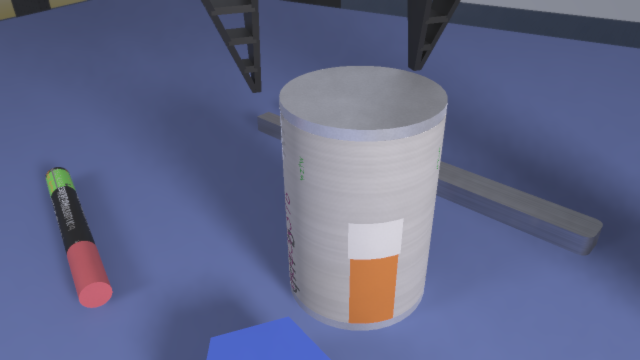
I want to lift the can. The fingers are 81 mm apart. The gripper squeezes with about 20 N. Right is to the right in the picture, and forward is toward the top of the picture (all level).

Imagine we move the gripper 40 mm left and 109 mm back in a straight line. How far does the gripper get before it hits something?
About 16 mm
